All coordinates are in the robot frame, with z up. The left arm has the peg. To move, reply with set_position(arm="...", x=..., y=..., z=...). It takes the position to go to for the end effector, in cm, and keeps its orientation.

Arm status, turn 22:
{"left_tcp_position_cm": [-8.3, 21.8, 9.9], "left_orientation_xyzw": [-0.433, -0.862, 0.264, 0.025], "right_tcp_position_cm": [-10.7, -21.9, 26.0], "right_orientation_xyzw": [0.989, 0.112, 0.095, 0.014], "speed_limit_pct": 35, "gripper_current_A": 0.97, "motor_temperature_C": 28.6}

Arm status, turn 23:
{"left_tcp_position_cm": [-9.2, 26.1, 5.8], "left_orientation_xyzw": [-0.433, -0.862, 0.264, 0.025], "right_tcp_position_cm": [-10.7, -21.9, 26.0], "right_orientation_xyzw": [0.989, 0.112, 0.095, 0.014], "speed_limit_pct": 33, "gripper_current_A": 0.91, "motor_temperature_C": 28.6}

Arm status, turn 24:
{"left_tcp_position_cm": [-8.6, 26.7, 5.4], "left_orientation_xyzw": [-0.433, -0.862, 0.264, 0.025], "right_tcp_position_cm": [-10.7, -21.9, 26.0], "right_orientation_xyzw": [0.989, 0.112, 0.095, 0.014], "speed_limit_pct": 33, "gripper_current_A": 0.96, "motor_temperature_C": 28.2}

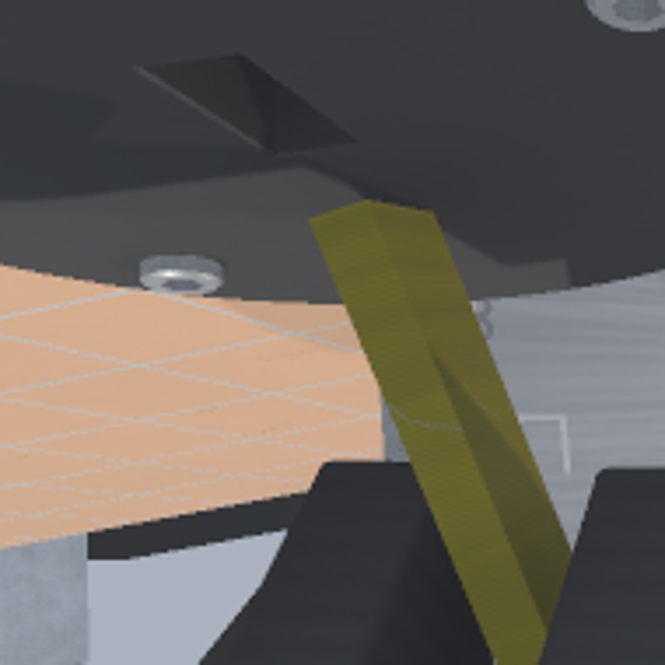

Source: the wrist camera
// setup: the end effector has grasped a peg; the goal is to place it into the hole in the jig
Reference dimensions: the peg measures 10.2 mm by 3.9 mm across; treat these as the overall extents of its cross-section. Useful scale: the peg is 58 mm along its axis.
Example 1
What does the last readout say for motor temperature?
28.2 C
